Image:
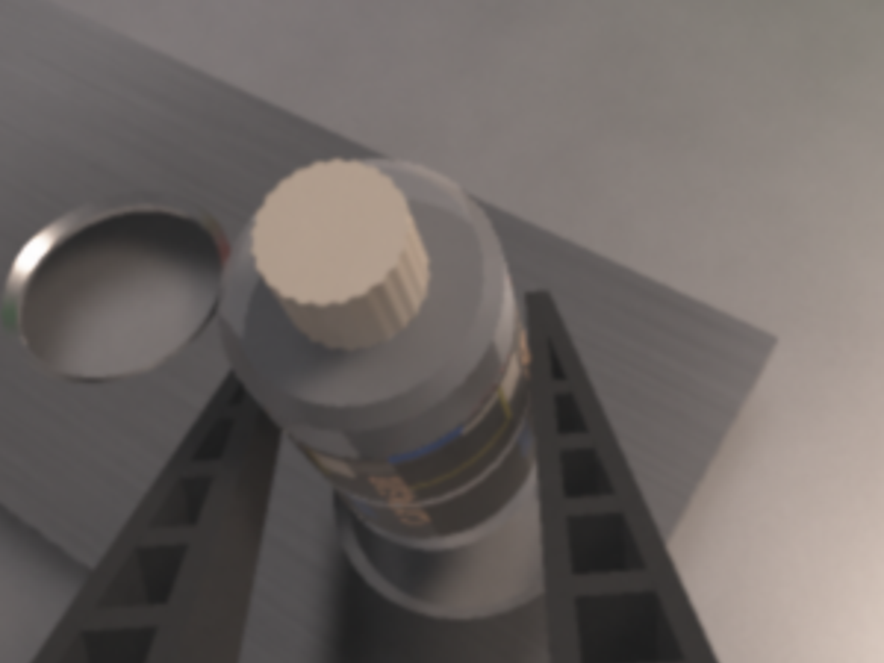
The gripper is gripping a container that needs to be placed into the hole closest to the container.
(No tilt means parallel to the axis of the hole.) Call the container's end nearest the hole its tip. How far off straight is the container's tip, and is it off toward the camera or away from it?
10°, away from the camera

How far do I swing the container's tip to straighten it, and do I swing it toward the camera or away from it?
10°, toward the camera

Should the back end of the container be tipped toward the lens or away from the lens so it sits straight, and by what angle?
Away from the lens, 10°

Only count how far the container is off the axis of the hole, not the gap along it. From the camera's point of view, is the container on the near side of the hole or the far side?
The far side.

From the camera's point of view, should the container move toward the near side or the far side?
Toward the near side.

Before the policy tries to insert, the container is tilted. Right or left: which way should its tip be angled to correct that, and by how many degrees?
Left, 5 degrees

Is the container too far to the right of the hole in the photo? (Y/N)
N
